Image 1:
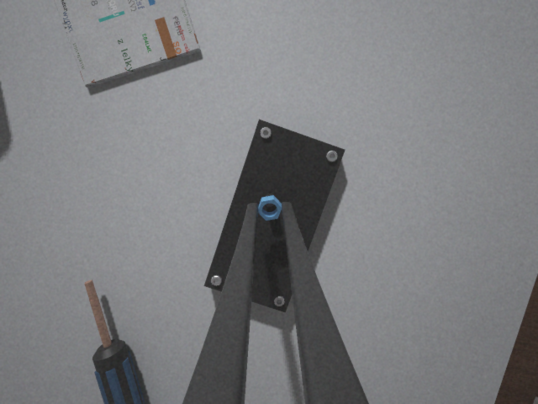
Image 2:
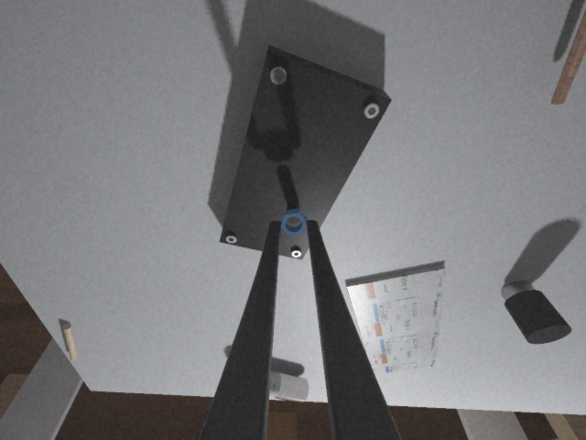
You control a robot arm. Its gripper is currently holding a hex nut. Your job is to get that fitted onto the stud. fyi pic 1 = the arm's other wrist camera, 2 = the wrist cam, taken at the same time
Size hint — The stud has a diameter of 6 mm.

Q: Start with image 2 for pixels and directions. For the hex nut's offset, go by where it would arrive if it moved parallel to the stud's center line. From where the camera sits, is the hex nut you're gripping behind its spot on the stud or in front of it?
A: In front
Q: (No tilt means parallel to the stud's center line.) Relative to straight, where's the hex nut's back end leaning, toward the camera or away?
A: It's leaning toward the camera.
